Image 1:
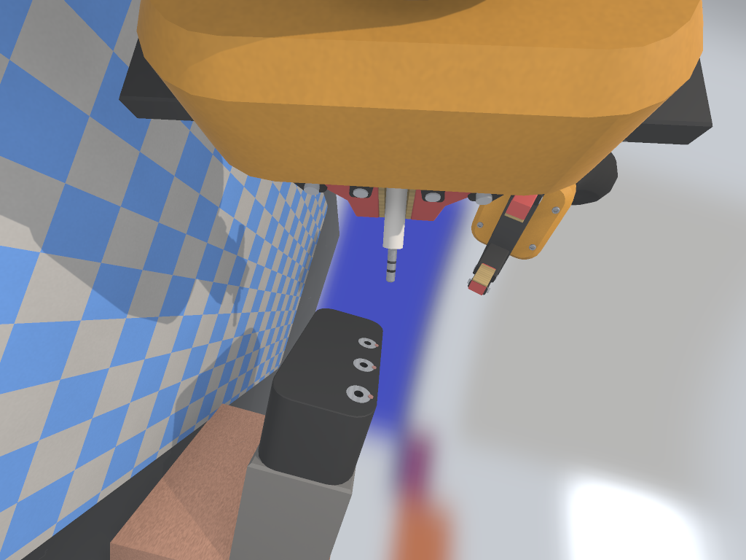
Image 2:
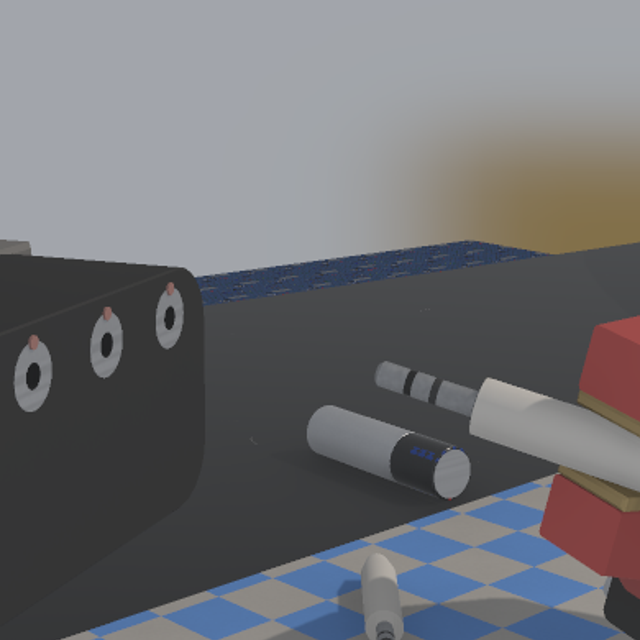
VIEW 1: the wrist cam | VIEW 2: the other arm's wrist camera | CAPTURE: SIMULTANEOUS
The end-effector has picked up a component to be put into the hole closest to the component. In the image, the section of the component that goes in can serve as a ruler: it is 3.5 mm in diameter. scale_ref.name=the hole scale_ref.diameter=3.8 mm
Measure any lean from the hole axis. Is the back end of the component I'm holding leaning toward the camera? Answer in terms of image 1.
Yes.

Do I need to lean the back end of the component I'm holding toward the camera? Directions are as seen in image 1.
No.

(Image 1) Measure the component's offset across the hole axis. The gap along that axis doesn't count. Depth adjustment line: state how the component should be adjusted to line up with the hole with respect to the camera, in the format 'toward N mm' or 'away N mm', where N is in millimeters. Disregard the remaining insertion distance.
away 1.2 mm

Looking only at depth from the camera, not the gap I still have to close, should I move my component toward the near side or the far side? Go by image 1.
Toward the far side.

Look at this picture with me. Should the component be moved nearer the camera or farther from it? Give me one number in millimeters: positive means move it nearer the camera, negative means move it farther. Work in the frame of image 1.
-1.2 mm

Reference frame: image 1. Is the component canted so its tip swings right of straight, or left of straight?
Right

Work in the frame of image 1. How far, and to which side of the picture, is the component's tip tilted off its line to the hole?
13° to the right

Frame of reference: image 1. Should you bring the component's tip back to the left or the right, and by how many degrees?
The left, 13°
